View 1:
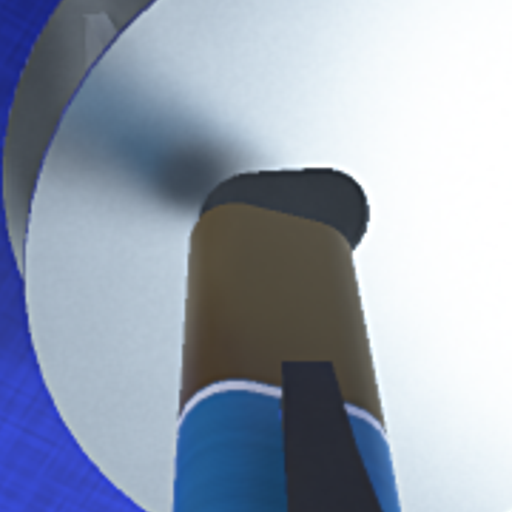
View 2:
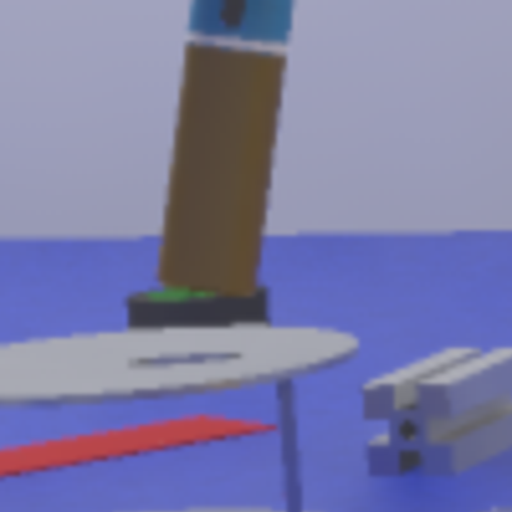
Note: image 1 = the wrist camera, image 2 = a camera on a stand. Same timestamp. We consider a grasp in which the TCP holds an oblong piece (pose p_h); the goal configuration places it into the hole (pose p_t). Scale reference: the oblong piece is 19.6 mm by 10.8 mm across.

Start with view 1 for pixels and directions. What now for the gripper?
Swing the oblong piece's back end 12° right, pivoting on its tip. Turn it 15° counterclockwise, as seen from its back end. Move the oblong piece 4.9 mm right and 1.0 mm toward the bottom of the picture. Then guide it straight in.
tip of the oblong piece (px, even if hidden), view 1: (271, 251)
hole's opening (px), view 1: (285, 220)
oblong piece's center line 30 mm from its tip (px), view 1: (278, 363)
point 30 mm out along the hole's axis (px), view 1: (351, 314)
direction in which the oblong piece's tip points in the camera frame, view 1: [0.03, -0.54, 0.84]
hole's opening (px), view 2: (185, 359)
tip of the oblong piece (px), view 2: (205, 290)
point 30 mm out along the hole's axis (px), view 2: (172, 203)
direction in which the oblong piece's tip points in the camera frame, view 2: [-0.12, 0.98, 0.12]
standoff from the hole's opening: 12.9 mm
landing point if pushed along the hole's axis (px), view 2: (210, 357)
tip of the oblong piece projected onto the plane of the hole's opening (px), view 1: (247, 214)
